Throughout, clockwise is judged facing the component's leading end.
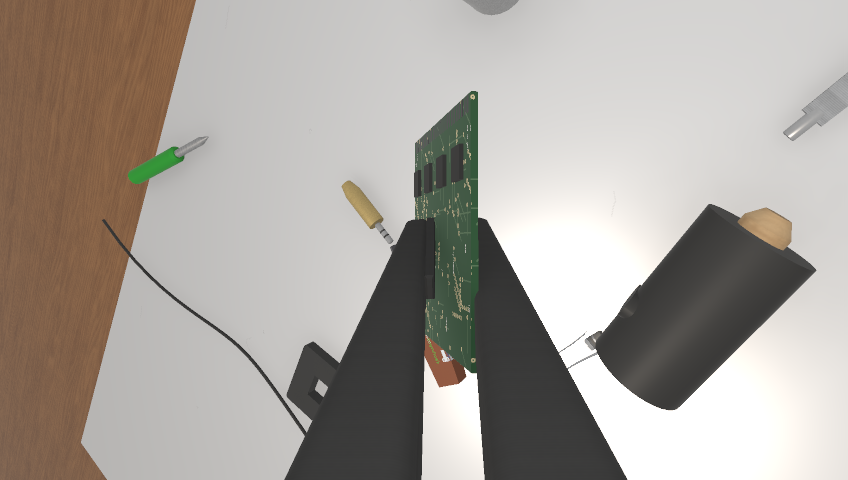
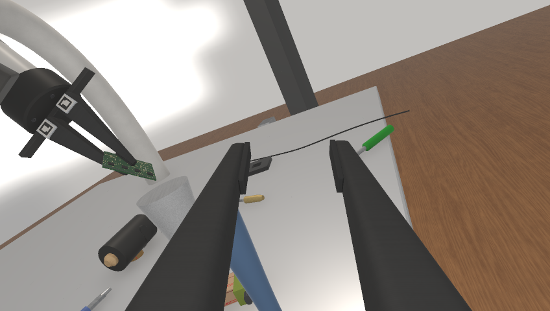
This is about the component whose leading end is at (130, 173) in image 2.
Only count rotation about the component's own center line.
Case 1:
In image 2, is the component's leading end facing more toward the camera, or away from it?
toward

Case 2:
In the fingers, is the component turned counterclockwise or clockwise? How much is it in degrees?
counterclockwise, 15°

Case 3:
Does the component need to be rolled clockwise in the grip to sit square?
yes
